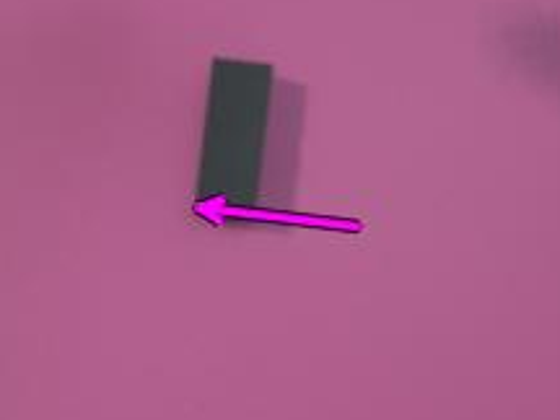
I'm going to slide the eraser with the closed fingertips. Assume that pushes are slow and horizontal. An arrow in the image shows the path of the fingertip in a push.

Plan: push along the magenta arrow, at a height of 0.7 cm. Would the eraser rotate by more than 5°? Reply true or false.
true
